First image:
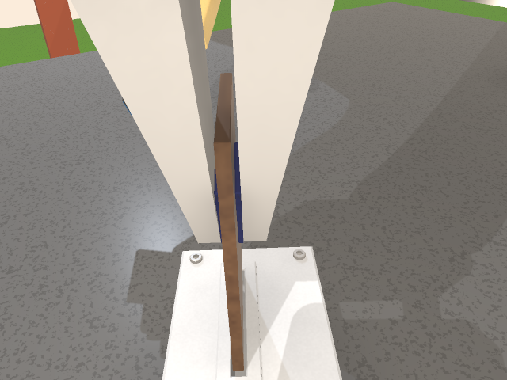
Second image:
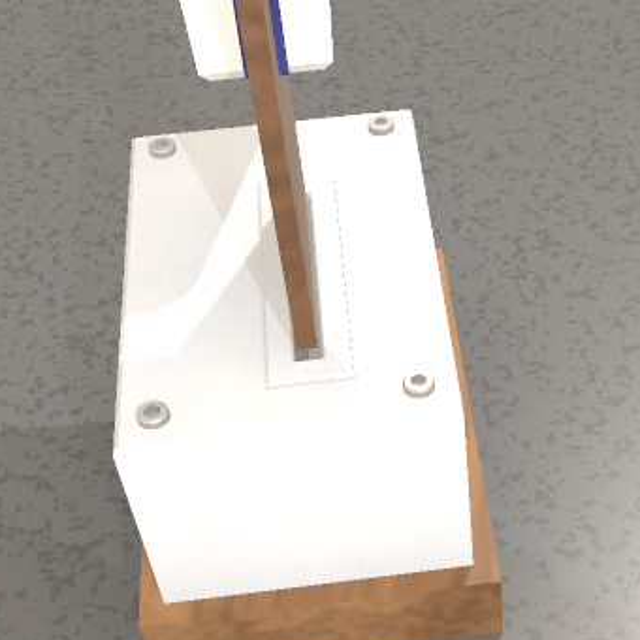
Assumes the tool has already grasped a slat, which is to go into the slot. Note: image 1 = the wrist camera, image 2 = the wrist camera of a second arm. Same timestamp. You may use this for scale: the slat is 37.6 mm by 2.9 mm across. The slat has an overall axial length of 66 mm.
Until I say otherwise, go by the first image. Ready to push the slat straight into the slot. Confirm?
Yes. It's lined up and straight, so push it straight in.
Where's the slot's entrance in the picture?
(238, 315)
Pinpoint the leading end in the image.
(238, 313)
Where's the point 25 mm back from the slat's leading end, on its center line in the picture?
(234, 249)
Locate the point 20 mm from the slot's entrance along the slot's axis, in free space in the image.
(235, 266)
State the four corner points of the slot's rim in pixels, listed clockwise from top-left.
(232, 270), (244, 269), (246, 375), (231, 375)
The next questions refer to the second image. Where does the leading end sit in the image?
(301, 264)
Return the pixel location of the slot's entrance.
(302, 270)
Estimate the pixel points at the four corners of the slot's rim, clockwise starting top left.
(284, 193), (309, 191), (322, 357), (294, 360)
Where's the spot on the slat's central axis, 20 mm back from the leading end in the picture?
(282, 149)
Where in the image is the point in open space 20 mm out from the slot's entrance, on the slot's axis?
(282, 156)
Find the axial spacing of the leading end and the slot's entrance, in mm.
1.1 mm
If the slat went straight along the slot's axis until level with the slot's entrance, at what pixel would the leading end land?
(302, 270)
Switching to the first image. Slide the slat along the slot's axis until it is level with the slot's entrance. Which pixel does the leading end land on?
(238, 315)
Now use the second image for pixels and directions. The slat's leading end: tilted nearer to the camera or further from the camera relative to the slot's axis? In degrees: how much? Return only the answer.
0°
